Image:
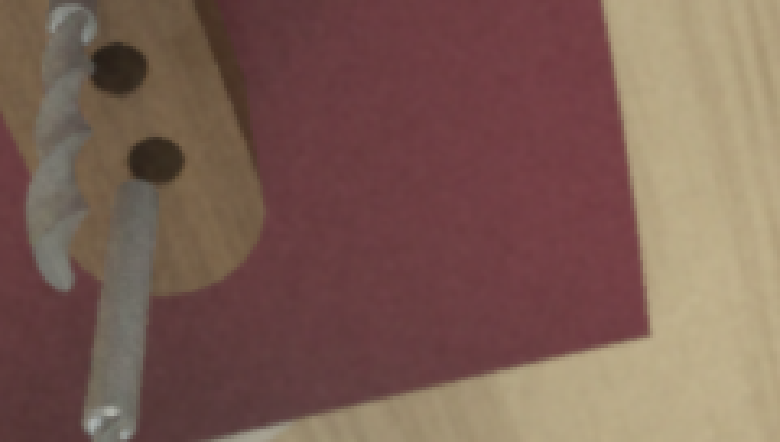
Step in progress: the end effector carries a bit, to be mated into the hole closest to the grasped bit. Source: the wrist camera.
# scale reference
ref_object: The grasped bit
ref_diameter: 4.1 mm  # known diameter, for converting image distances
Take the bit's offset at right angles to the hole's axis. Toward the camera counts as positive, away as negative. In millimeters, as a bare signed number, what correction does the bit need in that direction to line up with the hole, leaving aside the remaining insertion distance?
-2

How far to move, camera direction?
2 mm away from the camera.

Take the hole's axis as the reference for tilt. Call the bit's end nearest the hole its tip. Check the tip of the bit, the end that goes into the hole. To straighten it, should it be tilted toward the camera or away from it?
Away from it

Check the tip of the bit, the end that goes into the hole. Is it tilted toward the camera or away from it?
Toward the camera

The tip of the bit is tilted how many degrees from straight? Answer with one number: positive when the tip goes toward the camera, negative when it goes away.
+9°

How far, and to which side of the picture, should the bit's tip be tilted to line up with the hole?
5° to the left

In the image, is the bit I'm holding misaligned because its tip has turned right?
Yes

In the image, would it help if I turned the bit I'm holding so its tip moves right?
No

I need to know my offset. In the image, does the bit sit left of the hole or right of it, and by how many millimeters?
Left of it, 2 mm
